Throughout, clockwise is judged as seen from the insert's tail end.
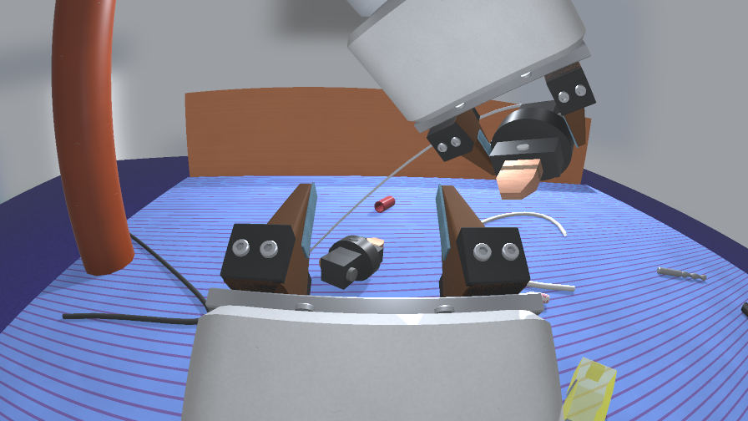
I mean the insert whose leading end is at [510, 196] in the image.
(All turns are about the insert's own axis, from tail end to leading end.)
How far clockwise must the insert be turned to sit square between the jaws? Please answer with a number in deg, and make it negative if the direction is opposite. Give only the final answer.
11
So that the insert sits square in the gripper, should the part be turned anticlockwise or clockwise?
clockwise
